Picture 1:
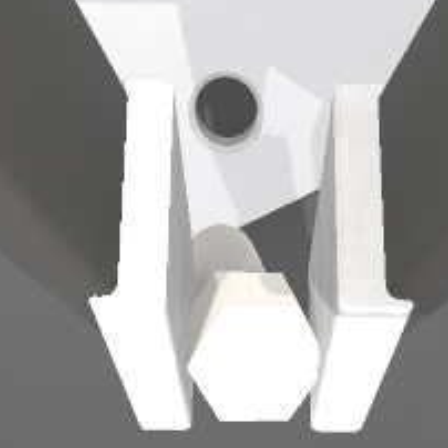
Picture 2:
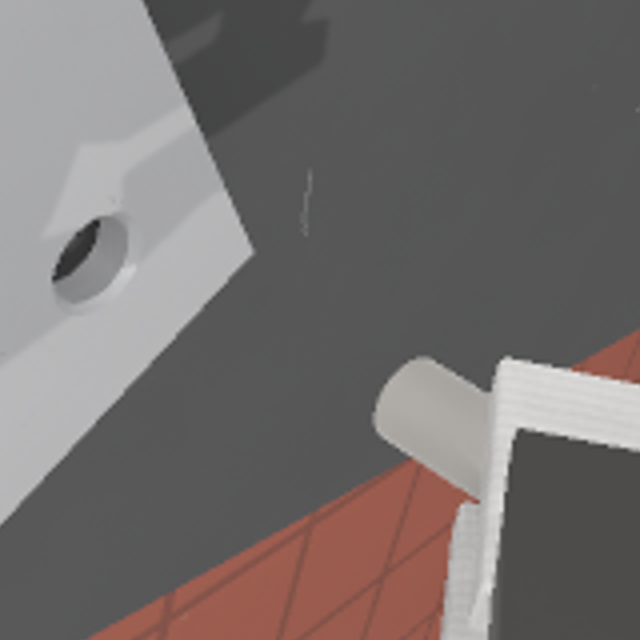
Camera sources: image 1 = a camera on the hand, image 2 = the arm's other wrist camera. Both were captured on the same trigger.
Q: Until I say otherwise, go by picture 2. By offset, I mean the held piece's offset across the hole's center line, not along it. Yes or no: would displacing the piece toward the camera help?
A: Yes

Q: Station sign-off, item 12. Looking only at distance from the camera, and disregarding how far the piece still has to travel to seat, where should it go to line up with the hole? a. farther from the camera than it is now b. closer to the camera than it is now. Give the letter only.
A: b

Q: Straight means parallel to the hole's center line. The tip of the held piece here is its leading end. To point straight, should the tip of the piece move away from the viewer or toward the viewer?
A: toward

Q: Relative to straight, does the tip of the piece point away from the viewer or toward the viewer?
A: away

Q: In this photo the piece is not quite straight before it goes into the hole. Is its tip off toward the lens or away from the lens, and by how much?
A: Away from the lens, 11°

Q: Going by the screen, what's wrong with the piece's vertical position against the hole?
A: It's high
